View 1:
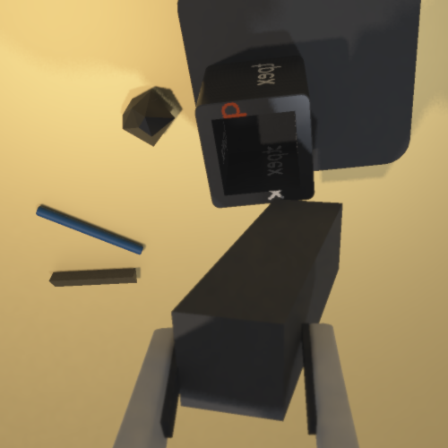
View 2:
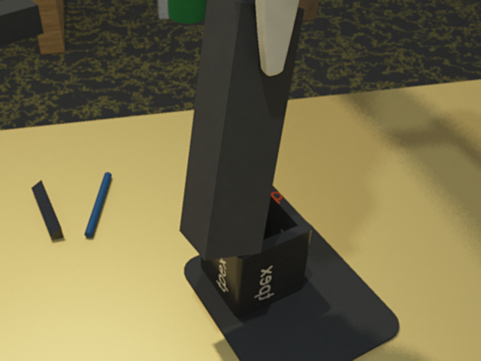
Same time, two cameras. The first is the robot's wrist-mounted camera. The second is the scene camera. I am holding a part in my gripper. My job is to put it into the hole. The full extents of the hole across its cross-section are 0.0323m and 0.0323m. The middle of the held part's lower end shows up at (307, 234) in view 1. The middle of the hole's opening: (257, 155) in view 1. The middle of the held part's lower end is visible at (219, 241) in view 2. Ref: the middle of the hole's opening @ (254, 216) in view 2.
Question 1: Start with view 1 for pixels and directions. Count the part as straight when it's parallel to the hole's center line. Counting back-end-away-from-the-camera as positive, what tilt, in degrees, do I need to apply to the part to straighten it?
15 degrees
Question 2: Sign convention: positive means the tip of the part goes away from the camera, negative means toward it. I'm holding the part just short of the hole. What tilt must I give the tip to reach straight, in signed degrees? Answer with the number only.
-15
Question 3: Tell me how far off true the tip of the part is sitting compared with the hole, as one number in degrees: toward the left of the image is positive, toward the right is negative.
-13°
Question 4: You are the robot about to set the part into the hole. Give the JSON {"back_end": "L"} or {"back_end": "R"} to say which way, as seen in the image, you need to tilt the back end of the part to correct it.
{"back_end": "R"}
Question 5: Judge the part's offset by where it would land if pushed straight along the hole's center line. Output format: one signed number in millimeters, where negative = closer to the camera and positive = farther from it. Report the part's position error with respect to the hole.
29.9
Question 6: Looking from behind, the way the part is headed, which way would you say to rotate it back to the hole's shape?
Counterclockwise.
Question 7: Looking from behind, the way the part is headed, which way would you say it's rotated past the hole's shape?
Clockwise.
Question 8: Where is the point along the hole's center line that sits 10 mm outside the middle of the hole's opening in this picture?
(257, 167)
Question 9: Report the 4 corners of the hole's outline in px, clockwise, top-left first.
(211, 119), (295, 110), (300, 188), (224, 195)
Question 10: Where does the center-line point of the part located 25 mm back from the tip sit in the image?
(295, 254)
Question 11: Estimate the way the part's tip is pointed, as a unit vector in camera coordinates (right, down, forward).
[0.25, -0.47, 0.85]
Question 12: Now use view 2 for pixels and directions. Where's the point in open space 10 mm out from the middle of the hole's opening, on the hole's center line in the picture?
(255, 202)
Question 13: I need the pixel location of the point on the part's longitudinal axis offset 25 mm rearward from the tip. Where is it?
(226, 192)
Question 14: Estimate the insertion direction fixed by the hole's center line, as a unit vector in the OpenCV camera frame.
[-0.03, 0.76, 0.65]
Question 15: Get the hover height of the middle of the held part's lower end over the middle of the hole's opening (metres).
0.0128 m
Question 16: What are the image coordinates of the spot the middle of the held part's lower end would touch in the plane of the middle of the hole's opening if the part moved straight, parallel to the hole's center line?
(219, 260)
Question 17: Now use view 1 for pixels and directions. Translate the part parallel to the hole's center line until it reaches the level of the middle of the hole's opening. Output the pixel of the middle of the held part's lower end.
(305, 218)
